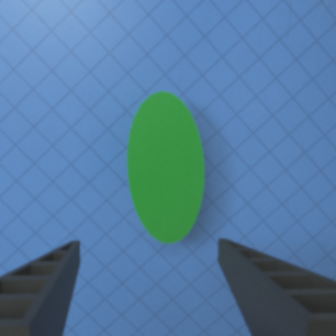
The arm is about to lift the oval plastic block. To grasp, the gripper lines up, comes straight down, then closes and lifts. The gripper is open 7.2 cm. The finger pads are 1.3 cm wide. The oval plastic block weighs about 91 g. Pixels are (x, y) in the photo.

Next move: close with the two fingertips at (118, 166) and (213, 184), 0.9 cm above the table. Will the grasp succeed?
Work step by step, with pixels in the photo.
Way in: clear.
The fingers overlap it by 1.4 cm from their tips.
Width at the pads: 5.6 cm
Once gripped, the pads press on it about 5° from head-on.
Weight: about 91 g
Center of mass: (163, 167), 0.6 cm horizontally from the middle of where it's gripped
The pads can hold that.
Answer: Yes.
